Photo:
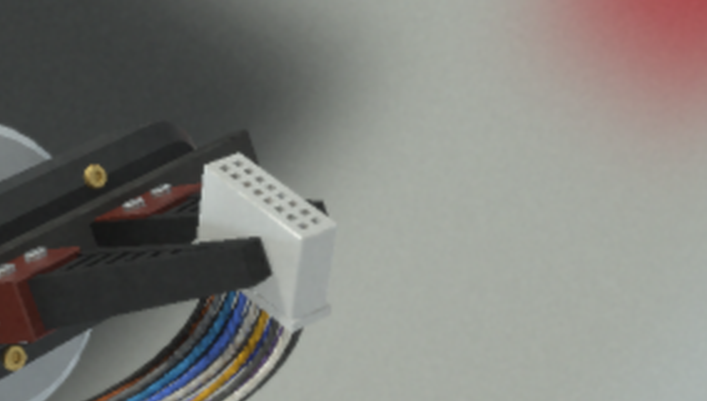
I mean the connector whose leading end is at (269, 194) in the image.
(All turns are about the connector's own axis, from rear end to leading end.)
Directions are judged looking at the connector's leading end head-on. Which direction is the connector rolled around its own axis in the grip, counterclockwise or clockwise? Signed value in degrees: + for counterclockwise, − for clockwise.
-8.9

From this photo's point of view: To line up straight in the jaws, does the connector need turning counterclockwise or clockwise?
Counterclockwise

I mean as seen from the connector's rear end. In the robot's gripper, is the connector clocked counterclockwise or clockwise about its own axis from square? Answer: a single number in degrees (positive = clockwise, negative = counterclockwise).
-8.9
